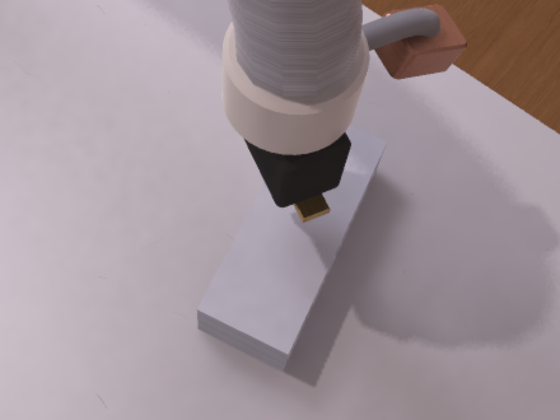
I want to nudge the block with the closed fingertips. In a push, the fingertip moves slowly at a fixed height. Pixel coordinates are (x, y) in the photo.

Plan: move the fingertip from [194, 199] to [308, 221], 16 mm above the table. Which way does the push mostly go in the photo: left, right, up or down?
right

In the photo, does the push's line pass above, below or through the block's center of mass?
Above it

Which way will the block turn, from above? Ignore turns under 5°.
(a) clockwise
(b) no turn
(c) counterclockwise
a
